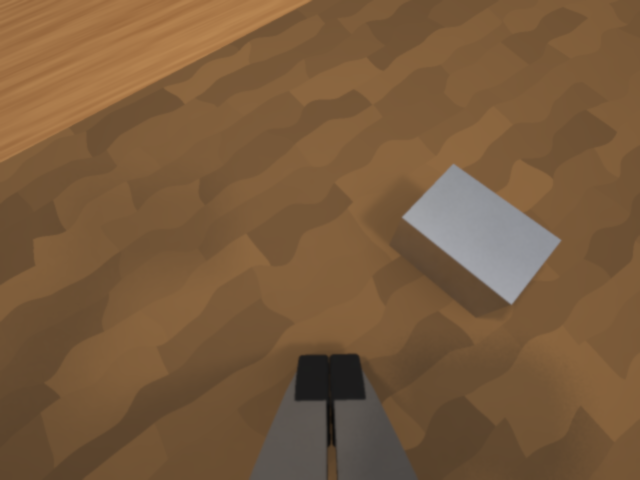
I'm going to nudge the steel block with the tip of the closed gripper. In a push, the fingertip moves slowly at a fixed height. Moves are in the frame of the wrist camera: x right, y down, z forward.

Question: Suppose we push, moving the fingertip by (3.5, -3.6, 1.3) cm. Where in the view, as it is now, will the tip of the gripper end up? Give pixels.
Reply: (430, 253)

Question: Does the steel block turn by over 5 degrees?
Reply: Yes

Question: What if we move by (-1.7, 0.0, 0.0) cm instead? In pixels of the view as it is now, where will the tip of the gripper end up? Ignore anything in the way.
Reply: (273, 373)

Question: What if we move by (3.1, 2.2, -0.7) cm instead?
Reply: (438, 462)

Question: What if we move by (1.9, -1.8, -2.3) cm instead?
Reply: (413, 334)

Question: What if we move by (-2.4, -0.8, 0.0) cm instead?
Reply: (250, 347)

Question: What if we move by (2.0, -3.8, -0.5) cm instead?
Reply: (397, 247)
